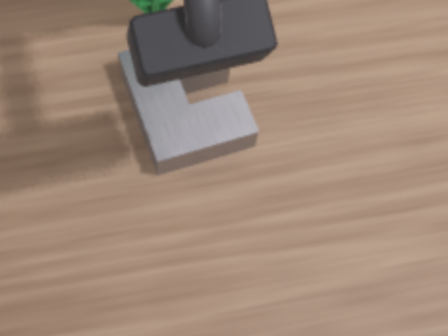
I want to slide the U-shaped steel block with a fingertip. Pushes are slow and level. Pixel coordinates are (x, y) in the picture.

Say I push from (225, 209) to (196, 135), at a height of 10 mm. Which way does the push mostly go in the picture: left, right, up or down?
up

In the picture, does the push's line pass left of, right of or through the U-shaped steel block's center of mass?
Through it

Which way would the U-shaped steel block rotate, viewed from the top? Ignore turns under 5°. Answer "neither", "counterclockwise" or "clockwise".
neither
